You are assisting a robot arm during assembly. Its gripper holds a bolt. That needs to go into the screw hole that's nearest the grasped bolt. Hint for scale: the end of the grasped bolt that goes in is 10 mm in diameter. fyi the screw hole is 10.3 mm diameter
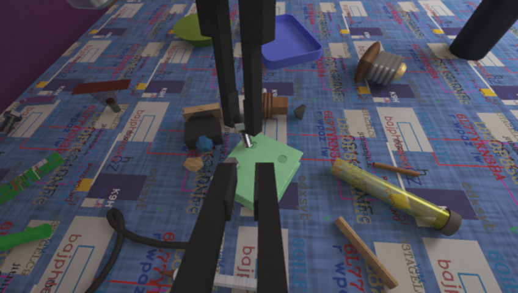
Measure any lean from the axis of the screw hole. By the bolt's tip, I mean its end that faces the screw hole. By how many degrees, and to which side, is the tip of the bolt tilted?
7° to the right
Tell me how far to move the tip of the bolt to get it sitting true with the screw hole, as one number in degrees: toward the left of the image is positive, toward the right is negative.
7°
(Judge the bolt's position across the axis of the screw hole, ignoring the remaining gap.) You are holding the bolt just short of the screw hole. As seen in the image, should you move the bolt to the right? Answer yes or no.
Yes
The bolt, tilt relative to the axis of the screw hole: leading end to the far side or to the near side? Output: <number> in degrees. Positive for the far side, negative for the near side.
-5
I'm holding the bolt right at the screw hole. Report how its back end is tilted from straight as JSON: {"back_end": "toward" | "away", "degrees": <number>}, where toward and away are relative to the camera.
{"back_end": "away", "degrees": 5}
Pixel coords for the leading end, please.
(247, 144)
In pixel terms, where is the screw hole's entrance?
(252, 145)
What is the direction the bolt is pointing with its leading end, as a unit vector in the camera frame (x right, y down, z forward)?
[0.17, 0.63, 0.76]
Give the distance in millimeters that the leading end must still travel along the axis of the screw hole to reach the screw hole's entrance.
3.1 mm
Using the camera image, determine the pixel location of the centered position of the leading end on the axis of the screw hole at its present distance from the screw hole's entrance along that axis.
(252, 143)
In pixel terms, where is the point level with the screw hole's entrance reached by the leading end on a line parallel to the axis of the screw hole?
(248, 146)
